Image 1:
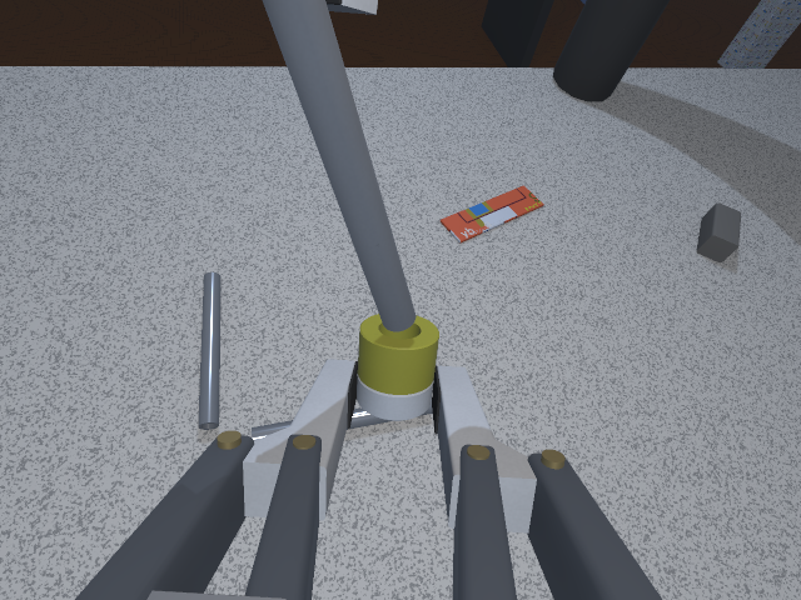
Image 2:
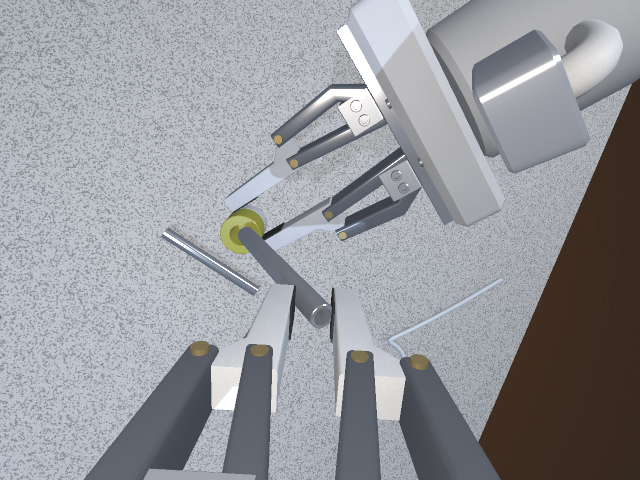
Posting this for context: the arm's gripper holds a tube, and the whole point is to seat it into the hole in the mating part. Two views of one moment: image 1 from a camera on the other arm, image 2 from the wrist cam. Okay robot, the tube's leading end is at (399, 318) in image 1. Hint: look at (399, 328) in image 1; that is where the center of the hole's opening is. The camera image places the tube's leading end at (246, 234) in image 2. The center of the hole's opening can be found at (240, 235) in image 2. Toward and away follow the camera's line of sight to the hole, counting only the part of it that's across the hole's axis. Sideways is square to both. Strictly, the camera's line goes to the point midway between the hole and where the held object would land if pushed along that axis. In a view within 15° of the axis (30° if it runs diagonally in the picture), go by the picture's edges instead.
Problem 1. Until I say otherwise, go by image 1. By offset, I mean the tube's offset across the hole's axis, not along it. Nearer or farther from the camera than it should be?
nearer
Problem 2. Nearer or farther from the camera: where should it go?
farther
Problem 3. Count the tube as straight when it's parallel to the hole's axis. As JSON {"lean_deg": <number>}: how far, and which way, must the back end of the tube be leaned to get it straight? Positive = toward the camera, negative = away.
{"lean_deg": -24}
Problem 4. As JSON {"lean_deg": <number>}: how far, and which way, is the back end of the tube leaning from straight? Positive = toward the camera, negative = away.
{"lean_deg": 24}
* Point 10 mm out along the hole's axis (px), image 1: (402, 297)
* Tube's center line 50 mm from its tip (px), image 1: (346, 160)
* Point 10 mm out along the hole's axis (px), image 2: (236, 241)
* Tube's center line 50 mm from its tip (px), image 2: (278, 269)
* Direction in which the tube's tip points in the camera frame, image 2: [-0.46, -0.33, 0.83]
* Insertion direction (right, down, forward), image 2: [0.02, -0.35, 0.94]
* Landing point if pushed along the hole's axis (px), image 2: (248, 231)
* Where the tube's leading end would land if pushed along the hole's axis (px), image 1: (397, 337)
